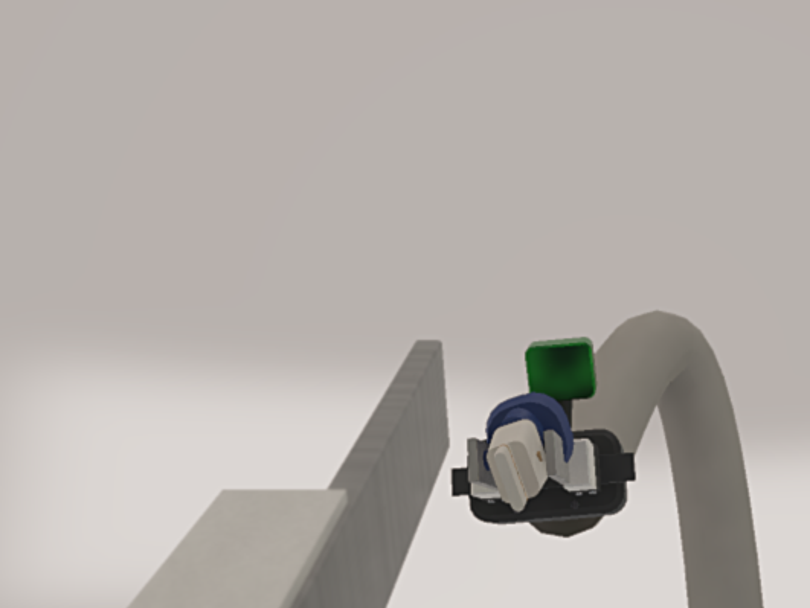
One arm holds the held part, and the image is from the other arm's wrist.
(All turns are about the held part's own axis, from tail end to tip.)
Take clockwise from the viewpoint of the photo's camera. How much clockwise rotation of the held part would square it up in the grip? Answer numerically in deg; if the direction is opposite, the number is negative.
13
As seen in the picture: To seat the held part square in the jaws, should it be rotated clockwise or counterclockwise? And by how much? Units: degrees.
13° clockwise
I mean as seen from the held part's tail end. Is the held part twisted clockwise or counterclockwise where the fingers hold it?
Clockwise
